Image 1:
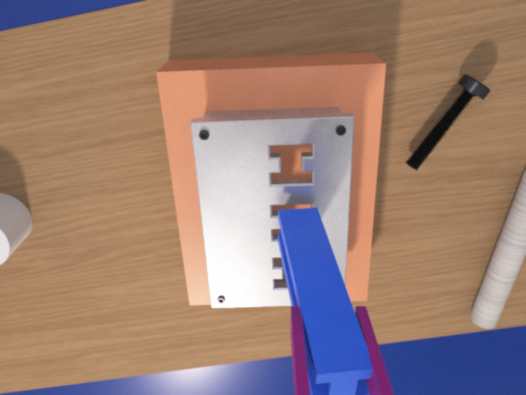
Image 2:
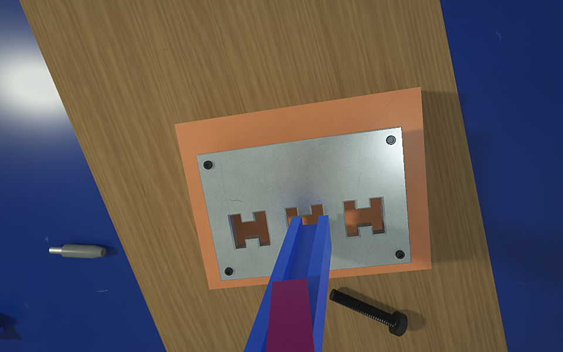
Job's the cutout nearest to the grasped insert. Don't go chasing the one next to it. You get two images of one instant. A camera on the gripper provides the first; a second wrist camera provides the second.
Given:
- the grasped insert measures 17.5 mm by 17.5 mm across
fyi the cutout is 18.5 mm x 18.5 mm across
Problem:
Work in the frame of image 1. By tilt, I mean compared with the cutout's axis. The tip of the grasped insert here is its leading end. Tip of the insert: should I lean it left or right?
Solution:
Right.
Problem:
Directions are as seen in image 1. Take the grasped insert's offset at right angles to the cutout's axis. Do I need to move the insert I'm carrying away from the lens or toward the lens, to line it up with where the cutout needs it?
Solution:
I need to move it away from the lens.
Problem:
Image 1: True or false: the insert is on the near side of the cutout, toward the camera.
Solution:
True
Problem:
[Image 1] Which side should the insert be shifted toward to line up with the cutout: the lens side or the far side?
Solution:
the far side
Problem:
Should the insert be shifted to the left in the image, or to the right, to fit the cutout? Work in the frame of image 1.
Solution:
It should be shifted to the left.
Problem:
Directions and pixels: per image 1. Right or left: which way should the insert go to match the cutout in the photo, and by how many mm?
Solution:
Left, 2.2 mm
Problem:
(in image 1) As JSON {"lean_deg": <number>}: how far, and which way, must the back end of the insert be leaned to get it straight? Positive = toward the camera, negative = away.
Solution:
{"lean_deg": 8}
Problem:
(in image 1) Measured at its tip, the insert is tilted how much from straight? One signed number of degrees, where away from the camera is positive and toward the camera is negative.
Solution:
-8°
